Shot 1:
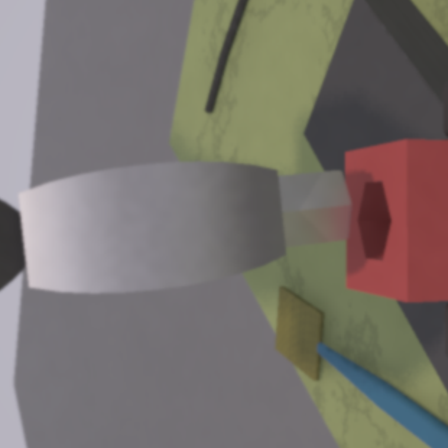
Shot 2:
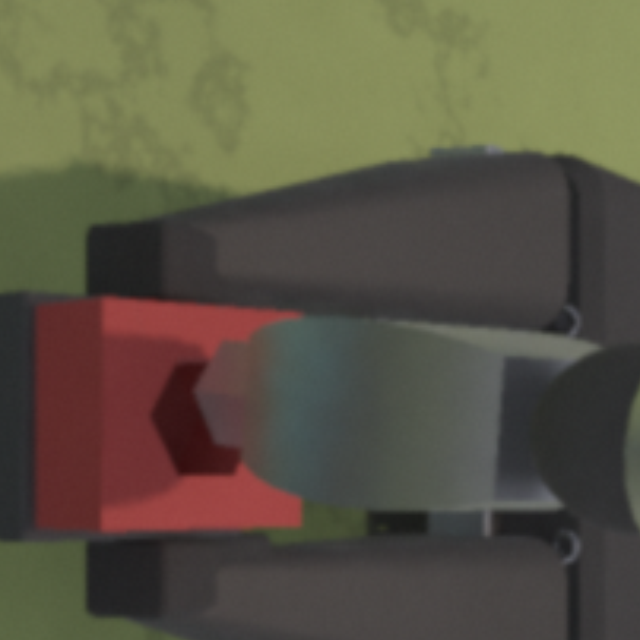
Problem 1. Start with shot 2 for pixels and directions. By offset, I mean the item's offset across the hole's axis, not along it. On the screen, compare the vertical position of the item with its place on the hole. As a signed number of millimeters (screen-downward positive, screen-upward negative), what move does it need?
+2 mm
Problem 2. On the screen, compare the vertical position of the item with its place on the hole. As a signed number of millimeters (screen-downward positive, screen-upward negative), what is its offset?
-2 mm
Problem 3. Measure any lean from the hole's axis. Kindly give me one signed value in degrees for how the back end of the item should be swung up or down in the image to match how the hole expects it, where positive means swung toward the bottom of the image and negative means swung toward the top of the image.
-6°
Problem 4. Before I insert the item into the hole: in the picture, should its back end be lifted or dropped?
Lifted
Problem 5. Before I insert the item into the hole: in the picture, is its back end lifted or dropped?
Dropped
